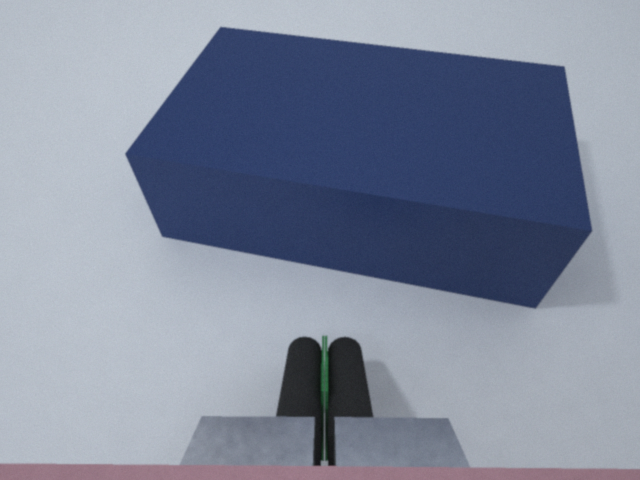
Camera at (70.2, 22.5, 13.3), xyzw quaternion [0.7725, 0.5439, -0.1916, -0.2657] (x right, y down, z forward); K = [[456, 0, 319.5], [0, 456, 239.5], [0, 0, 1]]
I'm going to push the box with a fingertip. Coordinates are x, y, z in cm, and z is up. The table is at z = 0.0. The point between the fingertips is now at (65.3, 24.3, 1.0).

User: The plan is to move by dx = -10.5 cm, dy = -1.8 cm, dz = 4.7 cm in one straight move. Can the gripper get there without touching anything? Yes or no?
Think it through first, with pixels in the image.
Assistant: Path of the gripper's tip: (324, 364) to (165, 35)
Height above the table: 1.0 cm to 5.7 cm
After 4.8 cm, a finger hits the box at (276, 191).
Answer: No
